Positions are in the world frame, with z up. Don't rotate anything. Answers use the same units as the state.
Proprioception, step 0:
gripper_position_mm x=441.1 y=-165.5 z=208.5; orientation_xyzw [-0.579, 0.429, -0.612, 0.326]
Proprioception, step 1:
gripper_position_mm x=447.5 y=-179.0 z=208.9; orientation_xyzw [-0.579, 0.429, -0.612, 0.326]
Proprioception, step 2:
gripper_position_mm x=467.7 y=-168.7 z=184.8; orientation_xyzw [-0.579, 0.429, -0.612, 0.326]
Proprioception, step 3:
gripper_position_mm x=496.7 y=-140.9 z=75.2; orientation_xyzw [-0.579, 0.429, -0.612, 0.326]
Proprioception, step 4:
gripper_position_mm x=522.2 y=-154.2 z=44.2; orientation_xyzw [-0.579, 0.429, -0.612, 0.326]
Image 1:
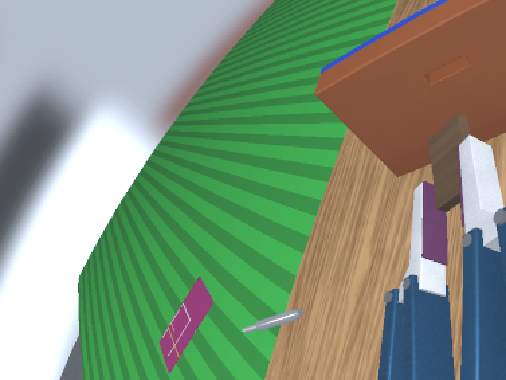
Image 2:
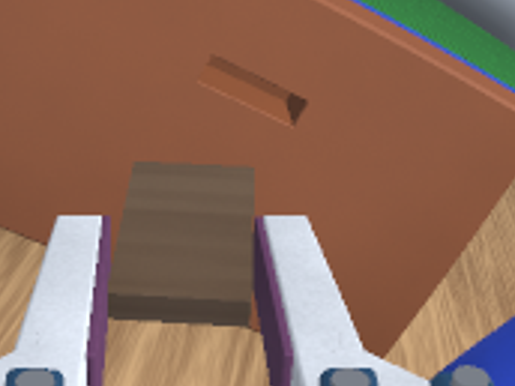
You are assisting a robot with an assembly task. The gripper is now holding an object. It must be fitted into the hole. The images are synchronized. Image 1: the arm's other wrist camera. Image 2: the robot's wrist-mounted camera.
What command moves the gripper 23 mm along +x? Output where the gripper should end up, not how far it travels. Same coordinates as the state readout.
x=545.2 y=-154.2 z=44.2
